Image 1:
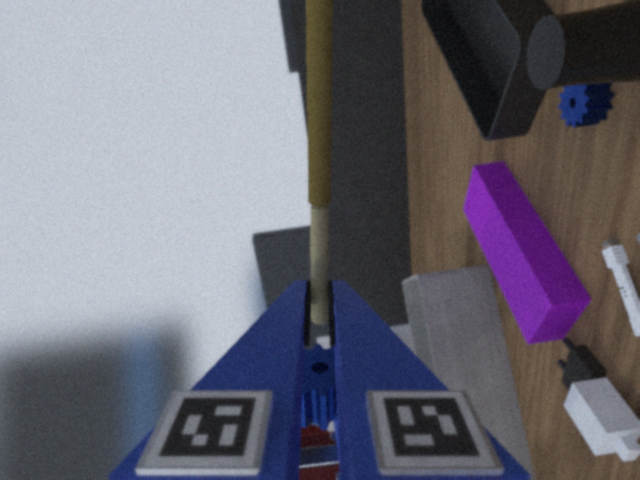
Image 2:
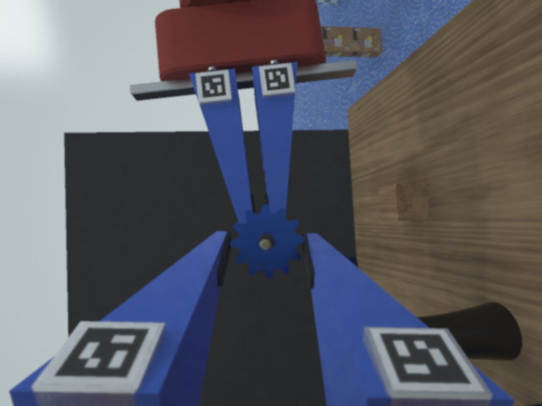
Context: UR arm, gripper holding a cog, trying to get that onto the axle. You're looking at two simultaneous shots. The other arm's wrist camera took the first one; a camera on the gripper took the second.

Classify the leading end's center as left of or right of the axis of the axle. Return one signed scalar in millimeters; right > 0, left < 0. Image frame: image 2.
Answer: 0
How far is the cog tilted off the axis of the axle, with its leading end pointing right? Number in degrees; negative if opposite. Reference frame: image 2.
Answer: -2
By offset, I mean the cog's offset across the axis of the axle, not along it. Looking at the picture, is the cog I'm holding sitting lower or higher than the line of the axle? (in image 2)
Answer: higher
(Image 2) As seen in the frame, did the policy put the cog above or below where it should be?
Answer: Above
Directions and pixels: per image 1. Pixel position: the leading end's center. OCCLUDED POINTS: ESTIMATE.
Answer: (320, 367)
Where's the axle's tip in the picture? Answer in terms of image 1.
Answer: (319, 321)
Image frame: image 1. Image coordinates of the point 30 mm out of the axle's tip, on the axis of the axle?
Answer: (319, 387)
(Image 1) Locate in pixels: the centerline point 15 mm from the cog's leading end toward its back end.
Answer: (321, 398)
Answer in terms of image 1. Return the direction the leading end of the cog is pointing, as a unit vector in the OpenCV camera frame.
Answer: [-0.04, -0.93, -0.38]
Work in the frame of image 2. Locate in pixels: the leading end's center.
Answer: (265, 242)
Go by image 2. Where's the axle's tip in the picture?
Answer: (265, 245)
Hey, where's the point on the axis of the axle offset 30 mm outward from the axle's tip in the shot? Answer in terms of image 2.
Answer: (265, 244)
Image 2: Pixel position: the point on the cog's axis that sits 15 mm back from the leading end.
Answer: (267, 241)
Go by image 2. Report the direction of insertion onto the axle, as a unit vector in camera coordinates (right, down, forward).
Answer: [-0.02, 0.12, 0.99]
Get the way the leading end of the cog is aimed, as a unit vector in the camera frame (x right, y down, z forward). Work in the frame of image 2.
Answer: [-0.06, 0.12, 0.99]
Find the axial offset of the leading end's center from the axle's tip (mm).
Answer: 19 mm
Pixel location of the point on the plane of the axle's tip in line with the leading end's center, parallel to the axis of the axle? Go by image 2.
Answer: (265, 242)
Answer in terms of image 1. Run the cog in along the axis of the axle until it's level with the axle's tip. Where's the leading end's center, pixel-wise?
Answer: (320, 323)
